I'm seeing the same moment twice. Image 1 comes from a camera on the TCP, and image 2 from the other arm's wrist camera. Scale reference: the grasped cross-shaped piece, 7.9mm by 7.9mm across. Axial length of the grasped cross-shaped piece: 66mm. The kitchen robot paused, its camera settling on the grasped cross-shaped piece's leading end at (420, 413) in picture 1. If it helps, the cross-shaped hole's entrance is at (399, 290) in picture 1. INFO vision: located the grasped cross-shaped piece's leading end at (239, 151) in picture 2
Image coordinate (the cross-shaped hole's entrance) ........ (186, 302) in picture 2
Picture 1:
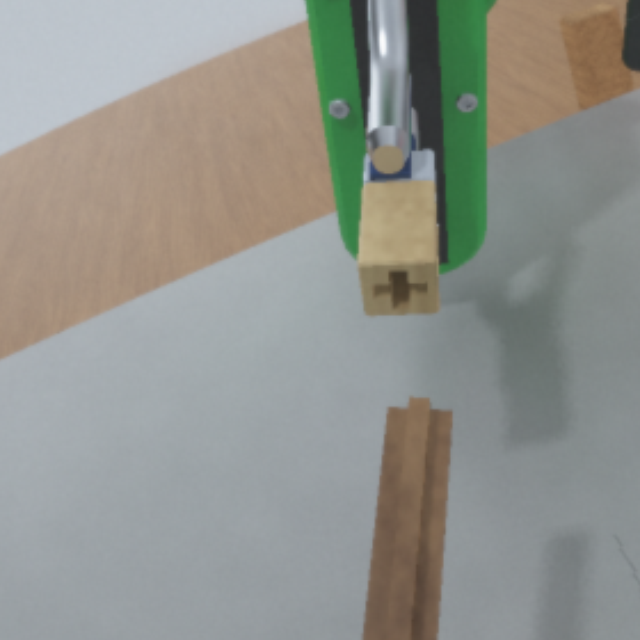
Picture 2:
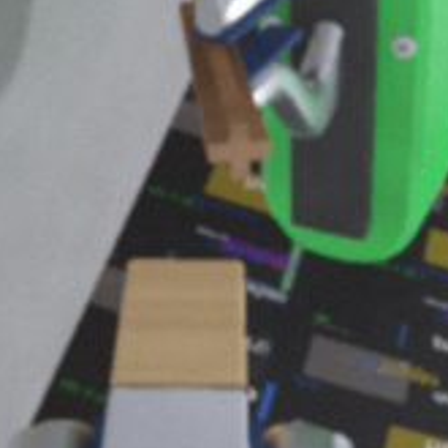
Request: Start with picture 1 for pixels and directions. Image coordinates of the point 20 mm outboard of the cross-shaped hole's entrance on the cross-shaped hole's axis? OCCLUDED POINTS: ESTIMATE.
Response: (398, 399)

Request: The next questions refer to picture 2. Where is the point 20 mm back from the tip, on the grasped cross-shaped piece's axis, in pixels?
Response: (223, 94)

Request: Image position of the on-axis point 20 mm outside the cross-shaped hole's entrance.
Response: (192, 200)

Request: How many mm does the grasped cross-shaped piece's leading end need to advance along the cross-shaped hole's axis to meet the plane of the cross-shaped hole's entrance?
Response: 26.5 mm

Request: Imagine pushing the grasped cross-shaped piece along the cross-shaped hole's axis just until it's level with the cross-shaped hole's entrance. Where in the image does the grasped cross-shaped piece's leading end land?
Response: (243, 278)

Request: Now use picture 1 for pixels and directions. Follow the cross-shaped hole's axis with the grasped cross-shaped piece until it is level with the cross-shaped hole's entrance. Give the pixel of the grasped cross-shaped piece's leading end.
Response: (418, 261)

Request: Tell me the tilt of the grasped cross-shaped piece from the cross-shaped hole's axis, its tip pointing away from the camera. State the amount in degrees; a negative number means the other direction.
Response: -6

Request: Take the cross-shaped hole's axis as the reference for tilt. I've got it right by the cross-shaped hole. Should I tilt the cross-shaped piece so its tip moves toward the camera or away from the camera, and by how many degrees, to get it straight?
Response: Tip away from the camera, 6°

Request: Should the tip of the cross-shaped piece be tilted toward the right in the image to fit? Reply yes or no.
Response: no

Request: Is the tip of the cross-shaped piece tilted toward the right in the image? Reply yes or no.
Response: yes

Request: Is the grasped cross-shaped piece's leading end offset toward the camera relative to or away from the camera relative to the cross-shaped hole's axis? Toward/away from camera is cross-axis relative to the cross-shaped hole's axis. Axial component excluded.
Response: Toward

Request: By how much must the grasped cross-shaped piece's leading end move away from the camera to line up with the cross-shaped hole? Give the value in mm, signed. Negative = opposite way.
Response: +6.0

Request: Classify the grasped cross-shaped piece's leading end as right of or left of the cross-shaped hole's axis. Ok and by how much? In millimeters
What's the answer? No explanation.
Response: 2.8 mm right
